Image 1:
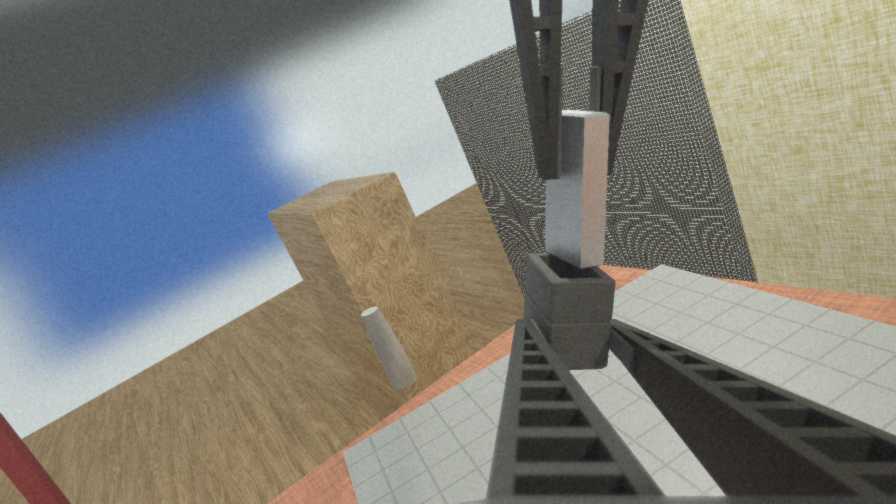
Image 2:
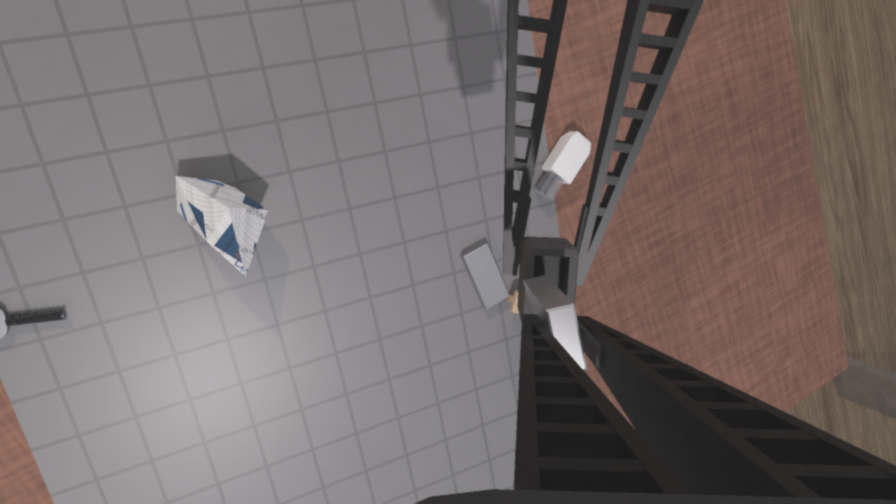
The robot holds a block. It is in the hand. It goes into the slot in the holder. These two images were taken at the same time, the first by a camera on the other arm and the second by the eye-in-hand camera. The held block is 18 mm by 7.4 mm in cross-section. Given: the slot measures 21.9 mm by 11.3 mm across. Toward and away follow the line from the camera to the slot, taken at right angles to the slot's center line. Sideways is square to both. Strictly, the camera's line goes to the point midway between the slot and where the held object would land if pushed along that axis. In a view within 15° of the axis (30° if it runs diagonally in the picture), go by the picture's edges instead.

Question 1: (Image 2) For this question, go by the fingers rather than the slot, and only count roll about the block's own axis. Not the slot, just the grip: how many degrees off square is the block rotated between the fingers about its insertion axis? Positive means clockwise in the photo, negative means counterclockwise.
-15°
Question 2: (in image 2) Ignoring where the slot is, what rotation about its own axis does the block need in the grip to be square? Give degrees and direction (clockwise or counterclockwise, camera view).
15° clockwise
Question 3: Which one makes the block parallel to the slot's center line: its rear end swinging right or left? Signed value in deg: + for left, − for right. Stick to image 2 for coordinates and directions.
4
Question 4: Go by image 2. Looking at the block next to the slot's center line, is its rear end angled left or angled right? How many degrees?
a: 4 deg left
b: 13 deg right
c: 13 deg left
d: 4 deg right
d
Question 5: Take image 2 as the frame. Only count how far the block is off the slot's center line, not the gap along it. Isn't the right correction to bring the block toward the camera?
Yes
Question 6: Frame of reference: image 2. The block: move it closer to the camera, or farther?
Closer
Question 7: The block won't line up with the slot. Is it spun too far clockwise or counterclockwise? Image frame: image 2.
It's spun 15° too far counterclockwise.
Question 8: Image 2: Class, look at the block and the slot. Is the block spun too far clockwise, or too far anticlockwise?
anticlockwise
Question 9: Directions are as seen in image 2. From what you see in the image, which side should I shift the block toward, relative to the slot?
The right
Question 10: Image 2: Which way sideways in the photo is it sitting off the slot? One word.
left
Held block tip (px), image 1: (573, 259)
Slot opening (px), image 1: (568, 265)
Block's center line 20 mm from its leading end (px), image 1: (574, 190)
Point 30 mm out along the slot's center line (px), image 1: (576, 156)
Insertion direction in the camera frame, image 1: [-0.02, 0.96, 0.27]
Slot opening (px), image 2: (550, 289)
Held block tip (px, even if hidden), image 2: (539, 303)
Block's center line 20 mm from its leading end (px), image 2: (551, 319)
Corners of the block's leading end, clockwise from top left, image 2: (525, 281), (543, 276), (554, 325), (535, 329)
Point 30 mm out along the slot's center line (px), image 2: (563, 314)
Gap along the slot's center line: 0.4 mm
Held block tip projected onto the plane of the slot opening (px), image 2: (539, 303)
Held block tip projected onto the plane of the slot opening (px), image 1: (573, 260)
